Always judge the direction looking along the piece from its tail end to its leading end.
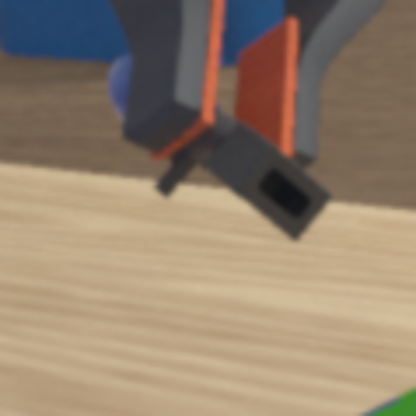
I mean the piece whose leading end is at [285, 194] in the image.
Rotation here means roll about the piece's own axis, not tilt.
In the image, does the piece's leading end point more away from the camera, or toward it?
toward

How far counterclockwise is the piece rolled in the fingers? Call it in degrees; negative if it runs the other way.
+16
